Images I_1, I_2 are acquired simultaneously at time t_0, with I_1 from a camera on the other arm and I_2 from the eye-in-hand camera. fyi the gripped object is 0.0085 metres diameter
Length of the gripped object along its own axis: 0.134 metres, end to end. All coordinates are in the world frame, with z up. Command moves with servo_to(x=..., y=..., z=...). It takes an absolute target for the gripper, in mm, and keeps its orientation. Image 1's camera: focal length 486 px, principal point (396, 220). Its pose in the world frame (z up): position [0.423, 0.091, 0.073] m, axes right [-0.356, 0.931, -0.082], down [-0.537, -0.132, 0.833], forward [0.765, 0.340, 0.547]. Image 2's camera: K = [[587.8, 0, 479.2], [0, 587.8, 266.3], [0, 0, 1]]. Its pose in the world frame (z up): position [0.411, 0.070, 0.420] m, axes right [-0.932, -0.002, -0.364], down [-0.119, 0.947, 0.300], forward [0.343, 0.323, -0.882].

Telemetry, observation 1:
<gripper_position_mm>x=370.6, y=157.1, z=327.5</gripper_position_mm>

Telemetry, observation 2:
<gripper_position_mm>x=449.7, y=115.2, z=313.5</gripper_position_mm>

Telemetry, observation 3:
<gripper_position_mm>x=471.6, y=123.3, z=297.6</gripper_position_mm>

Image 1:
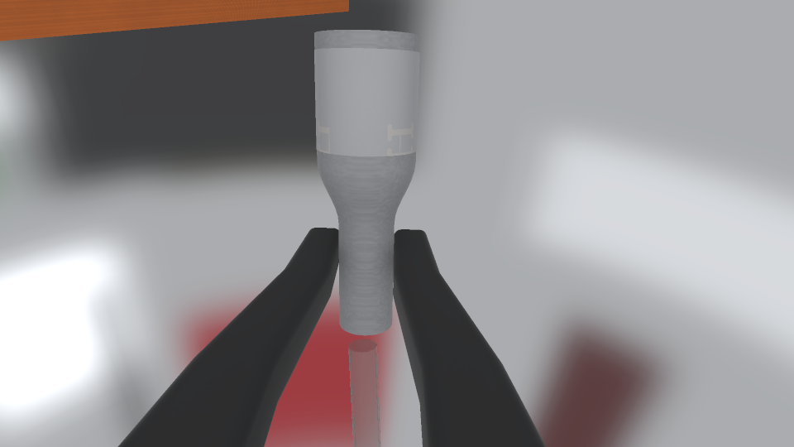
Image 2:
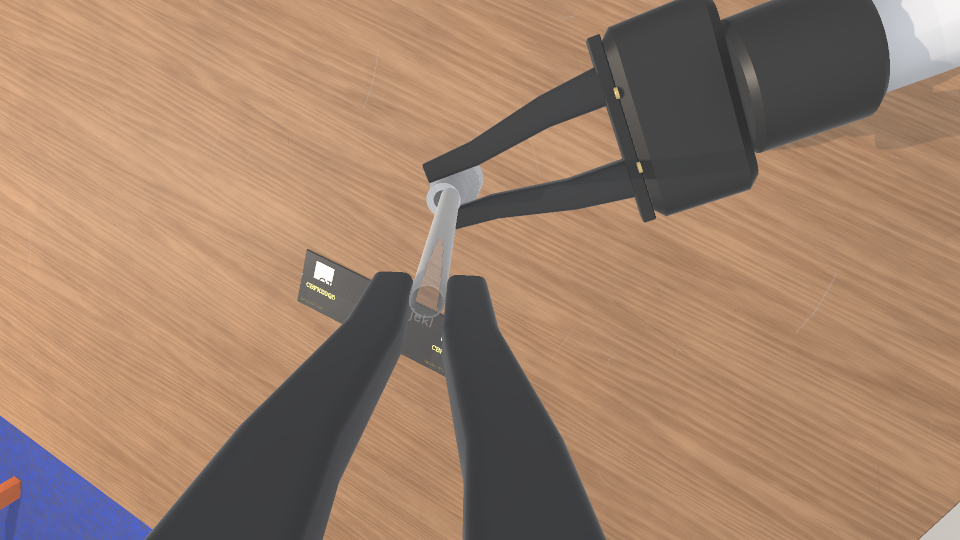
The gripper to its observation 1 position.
servo_to(x=370.6, y=157.1, z=327.5)
